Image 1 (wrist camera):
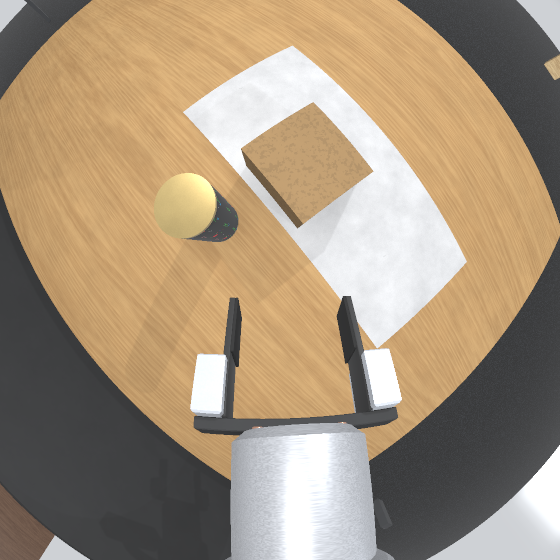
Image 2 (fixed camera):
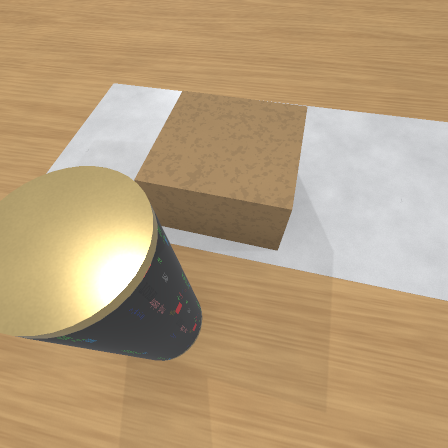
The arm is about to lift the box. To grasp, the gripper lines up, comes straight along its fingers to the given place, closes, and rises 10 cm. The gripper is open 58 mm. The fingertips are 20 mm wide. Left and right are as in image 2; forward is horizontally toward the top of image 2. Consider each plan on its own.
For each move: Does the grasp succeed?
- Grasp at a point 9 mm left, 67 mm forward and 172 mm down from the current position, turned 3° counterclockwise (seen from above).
No.
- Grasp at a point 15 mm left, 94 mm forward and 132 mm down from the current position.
No.
